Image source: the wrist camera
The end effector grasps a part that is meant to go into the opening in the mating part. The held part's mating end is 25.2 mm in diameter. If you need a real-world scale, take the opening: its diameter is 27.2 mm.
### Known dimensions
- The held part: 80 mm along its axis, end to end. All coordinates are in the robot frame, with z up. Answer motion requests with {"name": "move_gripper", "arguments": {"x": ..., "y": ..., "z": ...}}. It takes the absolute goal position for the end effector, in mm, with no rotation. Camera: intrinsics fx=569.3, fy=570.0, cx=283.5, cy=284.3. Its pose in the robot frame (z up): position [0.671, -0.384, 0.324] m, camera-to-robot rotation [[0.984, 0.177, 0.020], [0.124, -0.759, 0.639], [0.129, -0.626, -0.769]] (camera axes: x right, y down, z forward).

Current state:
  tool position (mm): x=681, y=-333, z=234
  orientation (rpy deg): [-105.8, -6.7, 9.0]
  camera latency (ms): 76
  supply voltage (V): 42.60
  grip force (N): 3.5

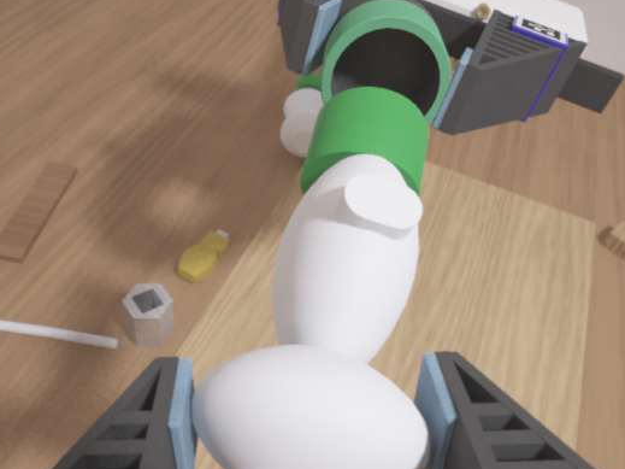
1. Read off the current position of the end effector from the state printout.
x=681, y=-333, z=234
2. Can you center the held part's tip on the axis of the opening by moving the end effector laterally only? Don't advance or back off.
{"name": "move_gripper", "arguments": {"x": 684, "y": -333, "z": 236}}
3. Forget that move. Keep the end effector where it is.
{"name": "move_gripper", "arguments": {"x": 681, "y": -333, "z": 234}}
